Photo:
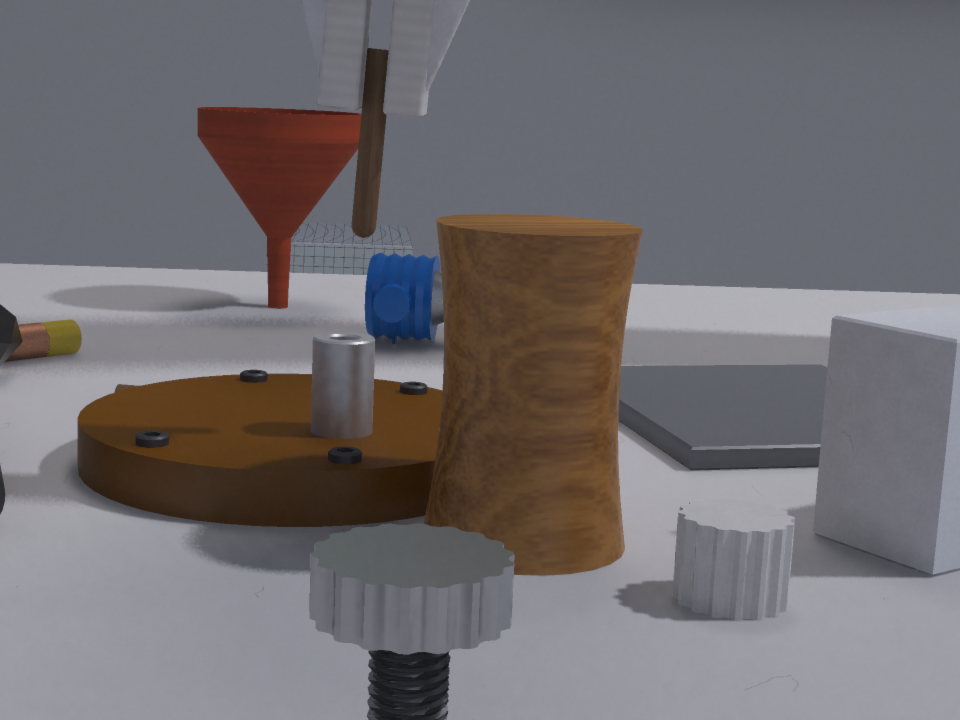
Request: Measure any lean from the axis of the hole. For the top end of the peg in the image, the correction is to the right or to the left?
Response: left
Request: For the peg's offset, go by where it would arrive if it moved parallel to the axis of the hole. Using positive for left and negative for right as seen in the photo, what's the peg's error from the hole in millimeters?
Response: -3.3 mm
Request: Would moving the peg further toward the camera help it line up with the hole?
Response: No
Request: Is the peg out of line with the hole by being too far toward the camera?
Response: Yes
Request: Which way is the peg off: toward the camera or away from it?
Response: Toward the camera, 3.7 mm.
